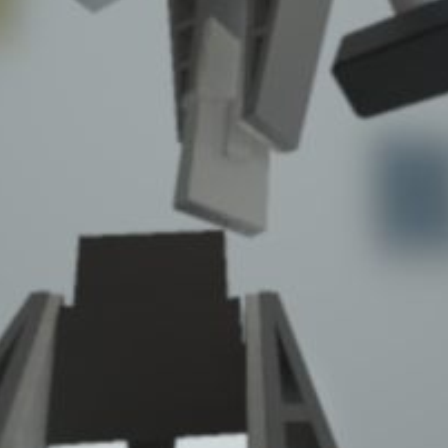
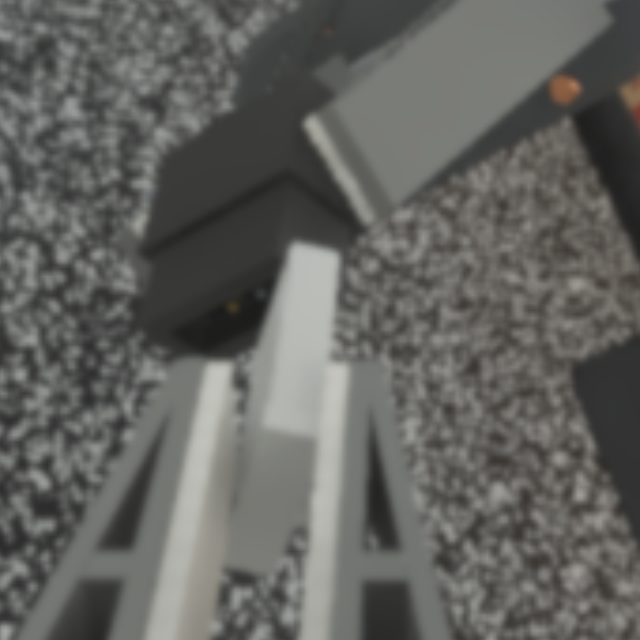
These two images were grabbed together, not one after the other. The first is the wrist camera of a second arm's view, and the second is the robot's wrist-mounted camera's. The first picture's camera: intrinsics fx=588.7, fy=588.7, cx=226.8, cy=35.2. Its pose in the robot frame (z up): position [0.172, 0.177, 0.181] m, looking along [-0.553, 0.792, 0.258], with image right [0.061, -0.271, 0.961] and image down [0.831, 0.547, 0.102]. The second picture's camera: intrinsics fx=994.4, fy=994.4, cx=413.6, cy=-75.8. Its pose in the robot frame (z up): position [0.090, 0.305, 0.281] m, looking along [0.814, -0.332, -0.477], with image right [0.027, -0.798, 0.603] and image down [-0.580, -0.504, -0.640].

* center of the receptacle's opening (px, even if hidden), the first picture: [154, 241]
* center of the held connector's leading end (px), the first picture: [220, 220]
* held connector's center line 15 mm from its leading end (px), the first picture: [228, 135]
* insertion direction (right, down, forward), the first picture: [0.05, 0.83, -0.56]
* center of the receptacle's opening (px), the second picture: [237, 317]
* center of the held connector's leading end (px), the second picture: [296, 303]
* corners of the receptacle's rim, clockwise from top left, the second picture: [166, 332], [275, 276], [310, 301], [202, 355]
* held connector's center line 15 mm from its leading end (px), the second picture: [277, 443]
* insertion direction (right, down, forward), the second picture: [0.02, -0.57, 0.82]
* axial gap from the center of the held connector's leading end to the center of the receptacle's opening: 3 mm
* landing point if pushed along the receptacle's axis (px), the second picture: [300, 276]
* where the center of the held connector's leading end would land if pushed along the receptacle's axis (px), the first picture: [221, 240]
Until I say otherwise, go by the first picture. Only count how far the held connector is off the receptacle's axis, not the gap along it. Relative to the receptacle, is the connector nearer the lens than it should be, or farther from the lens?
Farther
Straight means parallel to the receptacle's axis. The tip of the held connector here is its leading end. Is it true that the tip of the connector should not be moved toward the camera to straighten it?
Yes
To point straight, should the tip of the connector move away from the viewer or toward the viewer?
away
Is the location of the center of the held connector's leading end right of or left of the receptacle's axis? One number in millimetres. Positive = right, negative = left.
10
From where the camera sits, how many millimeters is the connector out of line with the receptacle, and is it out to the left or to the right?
10 mm, to the right
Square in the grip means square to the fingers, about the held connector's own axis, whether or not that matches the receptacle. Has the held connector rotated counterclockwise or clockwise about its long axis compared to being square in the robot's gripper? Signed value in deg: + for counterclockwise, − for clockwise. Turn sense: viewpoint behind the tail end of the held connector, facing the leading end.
-16.6
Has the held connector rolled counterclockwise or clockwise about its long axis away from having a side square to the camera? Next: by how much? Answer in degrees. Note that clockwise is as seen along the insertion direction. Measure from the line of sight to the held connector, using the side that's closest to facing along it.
33.0° counterclockwise
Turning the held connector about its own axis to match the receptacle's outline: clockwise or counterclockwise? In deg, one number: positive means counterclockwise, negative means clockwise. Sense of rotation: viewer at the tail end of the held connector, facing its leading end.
-33.8
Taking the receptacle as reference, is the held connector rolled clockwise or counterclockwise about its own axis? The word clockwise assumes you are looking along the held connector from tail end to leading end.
counterclockwise
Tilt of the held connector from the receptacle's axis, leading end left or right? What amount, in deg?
7.9° left
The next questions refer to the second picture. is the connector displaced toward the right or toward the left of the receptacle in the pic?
toward the right
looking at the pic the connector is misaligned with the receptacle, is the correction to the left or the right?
to the left
